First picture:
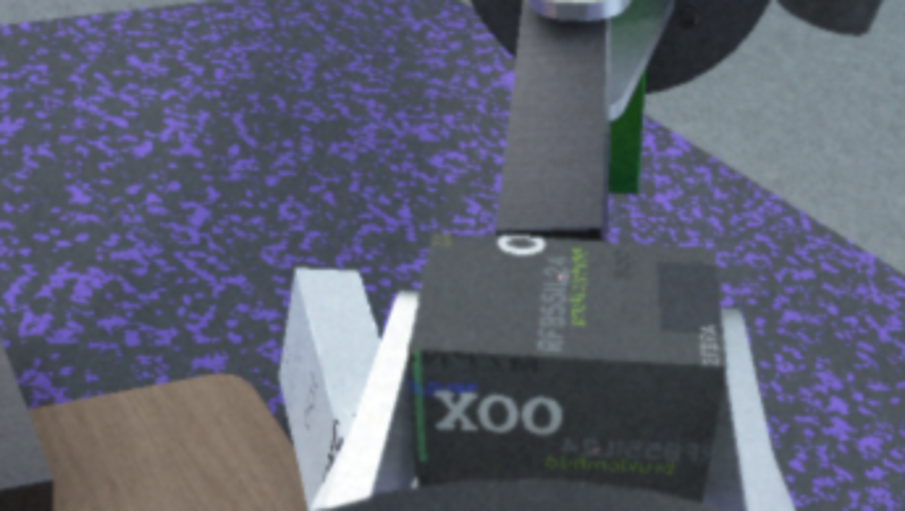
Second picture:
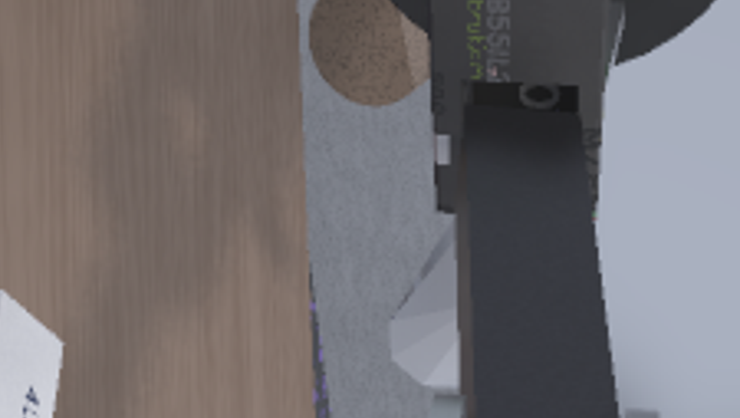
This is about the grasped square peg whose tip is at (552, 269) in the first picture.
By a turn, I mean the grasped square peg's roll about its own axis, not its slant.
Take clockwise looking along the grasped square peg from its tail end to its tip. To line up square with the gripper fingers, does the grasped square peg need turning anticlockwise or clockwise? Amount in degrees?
4 degrees anticlockwise
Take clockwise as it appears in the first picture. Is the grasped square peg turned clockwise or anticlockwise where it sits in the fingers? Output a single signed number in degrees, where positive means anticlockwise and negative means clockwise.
+4
